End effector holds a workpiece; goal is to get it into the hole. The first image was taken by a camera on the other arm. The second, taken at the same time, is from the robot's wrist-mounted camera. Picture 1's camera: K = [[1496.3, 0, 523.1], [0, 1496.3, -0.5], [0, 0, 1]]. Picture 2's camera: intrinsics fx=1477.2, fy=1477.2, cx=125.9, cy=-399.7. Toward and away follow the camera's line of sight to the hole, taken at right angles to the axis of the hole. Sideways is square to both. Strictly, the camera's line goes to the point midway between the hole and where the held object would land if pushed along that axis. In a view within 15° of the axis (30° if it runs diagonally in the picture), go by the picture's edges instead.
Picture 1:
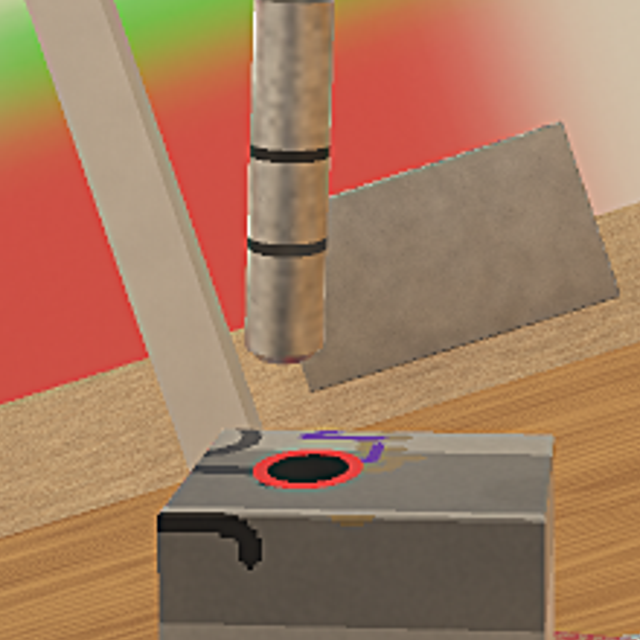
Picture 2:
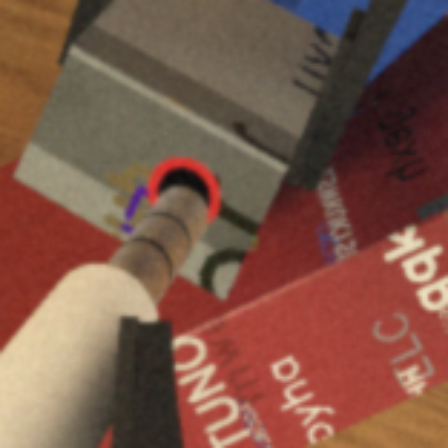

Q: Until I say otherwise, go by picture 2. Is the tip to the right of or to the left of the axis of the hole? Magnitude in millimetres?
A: Right, 1 mm

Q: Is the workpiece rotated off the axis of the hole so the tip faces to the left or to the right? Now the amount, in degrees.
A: Right, 3°

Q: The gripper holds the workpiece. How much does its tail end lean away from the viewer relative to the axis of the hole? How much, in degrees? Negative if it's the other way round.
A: -2

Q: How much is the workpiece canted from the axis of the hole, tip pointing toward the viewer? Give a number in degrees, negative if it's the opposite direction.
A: -2

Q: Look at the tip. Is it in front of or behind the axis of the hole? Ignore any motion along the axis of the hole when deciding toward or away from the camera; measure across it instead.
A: In front

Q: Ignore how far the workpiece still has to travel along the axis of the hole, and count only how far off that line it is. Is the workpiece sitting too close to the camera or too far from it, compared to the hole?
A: Too close
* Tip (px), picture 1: [283, 355]
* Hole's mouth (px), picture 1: [308, 468]
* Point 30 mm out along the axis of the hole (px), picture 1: [304, 112]
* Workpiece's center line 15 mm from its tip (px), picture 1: [289, 173]
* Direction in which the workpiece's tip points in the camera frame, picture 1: [-0.05, 0.99, 0.10]
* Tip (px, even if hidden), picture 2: [183, 211]
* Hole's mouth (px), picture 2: [183, 194]
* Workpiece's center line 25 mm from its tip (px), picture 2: [119, 301]
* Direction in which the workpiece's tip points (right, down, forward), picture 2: [0.29, 0.04, 0.95]
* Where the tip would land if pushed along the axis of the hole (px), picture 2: [203, 175]
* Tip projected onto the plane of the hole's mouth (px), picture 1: [285, 483]

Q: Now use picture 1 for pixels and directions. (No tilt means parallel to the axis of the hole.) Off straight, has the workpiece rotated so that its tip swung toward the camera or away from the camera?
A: Away from the camera

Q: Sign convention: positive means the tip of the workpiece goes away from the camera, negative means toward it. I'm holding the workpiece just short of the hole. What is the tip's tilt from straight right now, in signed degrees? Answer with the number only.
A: 3

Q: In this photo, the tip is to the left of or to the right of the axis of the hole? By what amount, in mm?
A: Left, 2 mm

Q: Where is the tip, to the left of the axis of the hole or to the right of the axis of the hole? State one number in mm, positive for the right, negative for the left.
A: -2

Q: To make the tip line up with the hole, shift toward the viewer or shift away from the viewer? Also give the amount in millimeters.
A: Away, 3 mm
